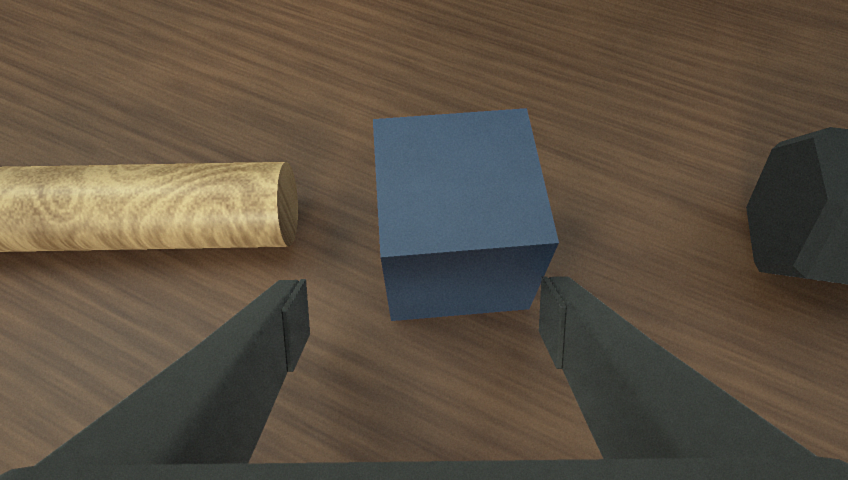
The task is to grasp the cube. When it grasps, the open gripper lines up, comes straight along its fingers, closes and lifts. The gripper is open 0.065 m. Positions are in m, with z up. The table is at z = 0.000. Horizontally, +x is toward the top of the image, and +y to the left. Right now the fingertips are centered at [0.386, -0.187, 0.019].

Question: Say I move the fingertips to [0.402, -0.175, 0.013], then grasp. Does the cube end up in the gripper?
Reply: No.
